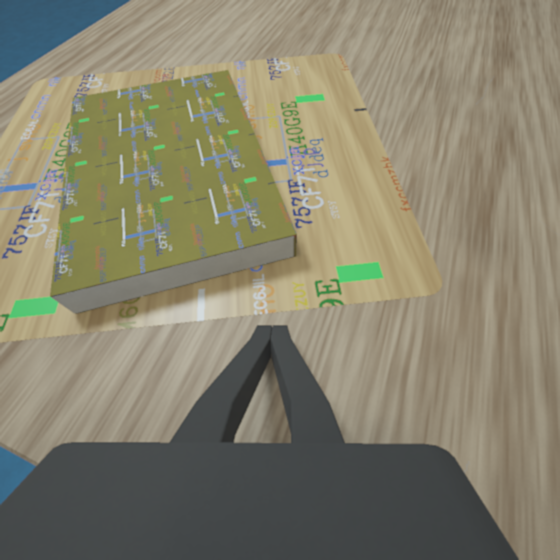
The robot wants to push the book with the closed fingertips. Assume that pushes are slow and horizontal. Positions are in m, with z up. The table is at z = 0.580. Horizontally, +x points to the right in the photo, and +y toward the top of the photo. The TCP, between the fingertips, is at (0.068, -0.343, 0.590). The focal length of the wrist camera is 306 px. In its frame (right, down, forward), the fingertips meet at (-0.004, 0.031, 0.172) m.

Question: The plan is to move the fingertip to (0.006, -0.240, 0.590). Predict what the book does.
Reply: It slides along with almost no turn.
